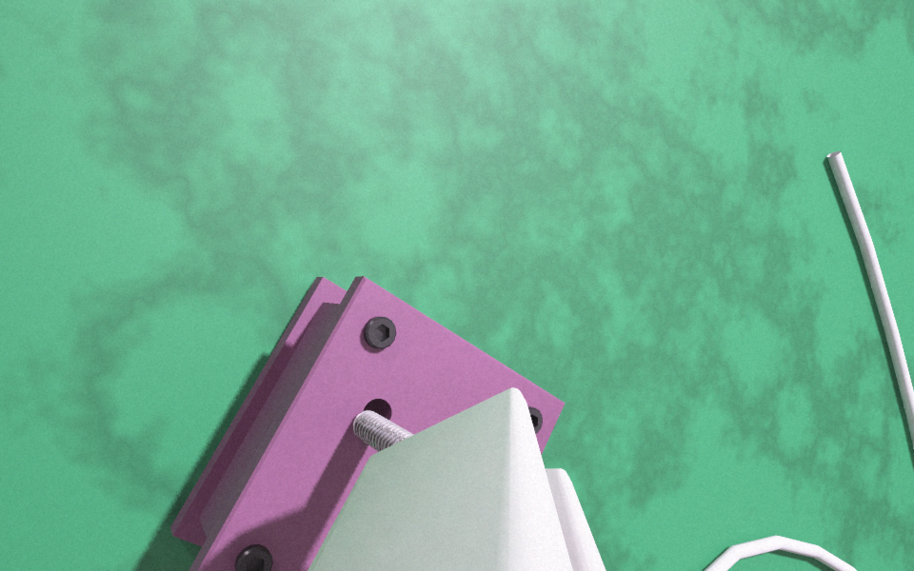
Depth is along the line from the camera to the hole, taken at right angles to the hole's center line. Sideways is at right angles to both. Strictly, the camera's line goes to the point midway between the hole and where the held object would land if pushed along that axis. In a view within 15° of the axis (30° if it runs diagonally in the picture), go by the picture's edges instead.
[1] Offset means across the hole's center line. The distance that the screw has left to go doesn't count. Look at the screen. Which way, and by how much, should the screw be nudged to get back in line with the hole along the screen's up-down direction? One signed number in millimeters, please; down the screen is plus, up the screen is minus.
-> -1.9 mm
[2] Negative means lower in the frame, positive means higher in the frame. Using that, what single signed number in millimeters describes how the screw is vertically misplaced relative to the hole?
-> -1.9 mm
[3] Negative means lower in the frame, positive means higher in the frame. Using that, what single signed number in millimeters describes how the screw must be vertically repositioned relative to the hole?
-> +1.9 mm
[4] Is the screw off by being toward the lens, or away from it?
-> Toward the lens, 0.9 mm.
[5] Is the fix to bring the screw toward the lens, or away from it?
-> Away from the lens, 0.9 mm.
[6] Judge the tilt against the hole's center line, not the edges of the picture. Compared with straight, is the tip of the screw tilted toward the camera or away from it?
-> The tip is tilted 3° toward the camera.
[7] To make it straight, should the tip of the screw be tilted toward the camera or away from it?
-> The tip should be tilted 3° away from the camera.
